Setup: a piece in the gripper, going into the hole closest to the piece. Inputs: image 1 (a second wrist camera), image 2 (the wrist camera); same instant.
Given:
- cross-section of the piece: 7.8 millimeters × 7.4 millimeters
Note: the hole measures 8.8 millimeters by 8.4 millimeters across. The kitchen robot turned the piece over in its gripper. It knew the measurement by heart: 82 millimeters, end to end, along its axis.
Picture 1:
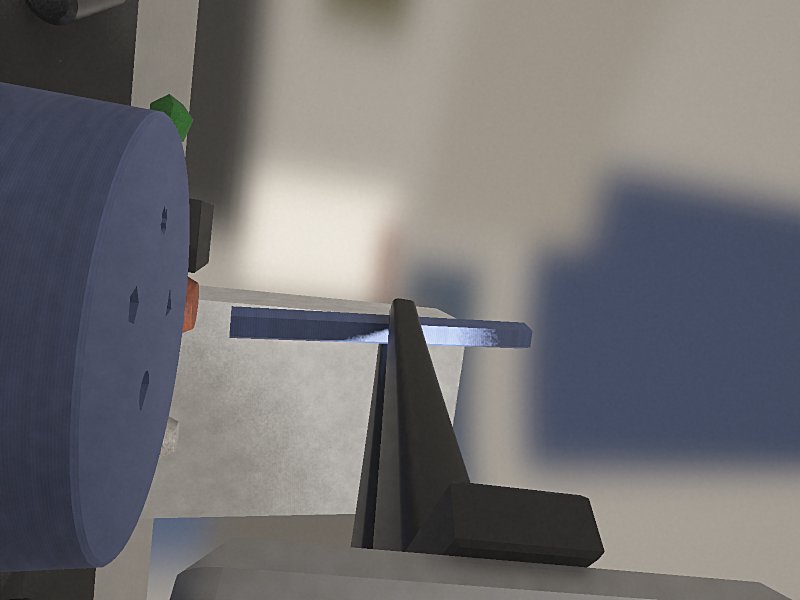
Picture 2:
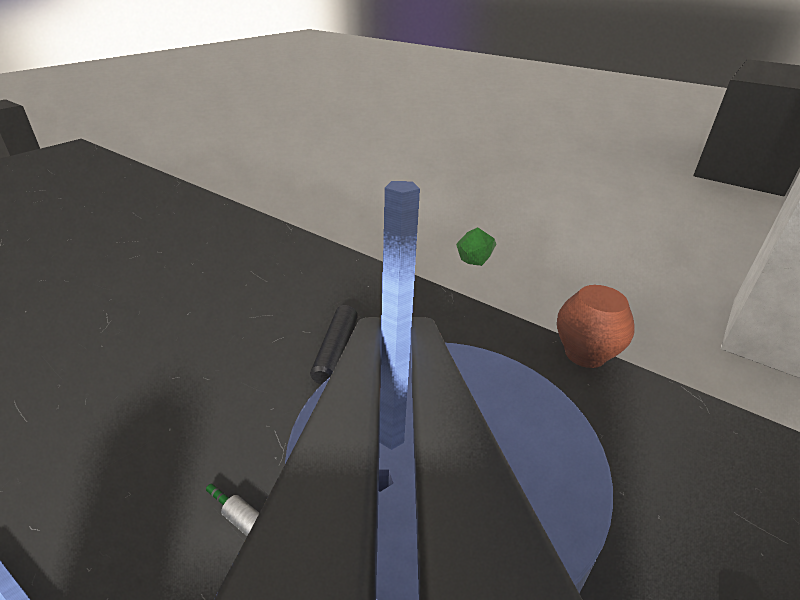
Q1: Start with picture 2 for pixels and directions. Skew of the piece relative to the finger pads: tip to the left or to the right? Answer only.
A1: left

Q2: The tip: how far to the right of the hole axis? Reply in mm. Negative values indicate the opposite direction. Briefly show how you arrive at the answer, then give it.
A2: Tip at (391, 439), hole at (380, 479)
Gap along the axis ≈ 20.5 mm
Pushed straight in, it lands at (390, 478)
Its miss has a component of 10.1 px to the right
Scale that way ≈ 3.0 px/mm
Offset = 10.1 / 3.0 = 3.4 mm
Answer: 3.4

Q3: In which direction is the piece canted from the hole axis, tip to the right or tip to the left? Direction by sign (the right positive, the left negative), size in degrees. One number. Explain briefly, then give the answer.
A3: Tip at (391, 439)
50 mm back along its center line: (397, 304)
If it were straight, that would be at (394, 311)
The difference has a component of 3.2 px to the right
At about 3.94 px/mm, that's 3.2 / 3.94 = 0.8 mm
Its back end leans asin(0.8 / 50) = 1° that way, so its tip points to the left
Answer: -1

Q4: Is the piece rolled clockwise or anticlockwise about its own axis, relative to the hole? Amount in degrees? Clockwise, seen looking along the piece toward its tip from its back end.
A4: anticlockwise, 1 deg

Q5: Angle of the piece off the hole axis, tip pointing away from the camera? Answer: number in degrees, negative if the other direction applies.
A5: -4

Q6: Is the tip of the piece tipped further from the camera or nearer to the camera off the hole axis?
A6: nearer

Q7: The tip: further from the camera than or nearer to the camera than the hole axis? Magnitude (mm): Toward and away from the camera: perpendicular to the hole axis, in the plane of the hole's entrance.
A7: further, 0.2 mm
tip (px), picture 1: (230, 323)
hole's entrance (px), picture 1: (133, 306)
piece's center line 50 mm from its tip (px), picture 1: (424, 332)
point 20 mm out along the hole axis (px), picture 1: (228, 313)
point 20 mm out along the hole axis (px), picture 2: (380, 441)
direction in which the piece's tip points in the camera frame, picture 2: [-0.04, 0.85, 0.53]
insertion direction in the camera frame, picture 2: [-0.02, 0.82, 0.58]
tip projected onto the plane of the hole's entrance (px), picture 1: (135, 315)
